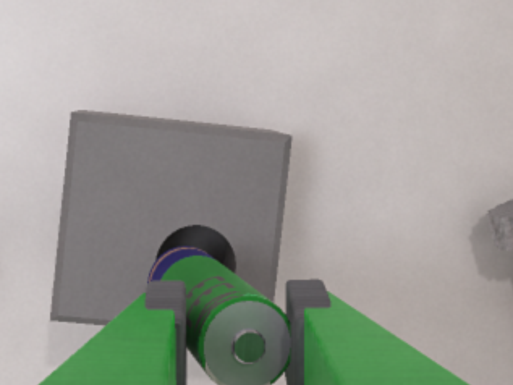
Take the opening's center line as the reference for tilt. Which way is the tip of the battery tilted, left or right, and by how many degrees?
Left, 8 degrees
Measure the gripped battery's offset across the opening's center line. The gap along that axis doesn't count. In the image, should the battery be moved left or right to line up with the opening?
Right
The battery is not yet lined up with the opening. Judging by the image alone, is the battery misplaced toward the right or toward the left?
Toward the left
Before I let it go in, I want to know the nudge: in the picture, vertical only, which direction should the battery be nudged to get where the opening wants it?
Up
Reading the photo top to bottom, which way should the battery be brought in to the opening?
Toward the top
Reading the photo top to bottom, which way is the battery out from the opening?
Toward the bottom
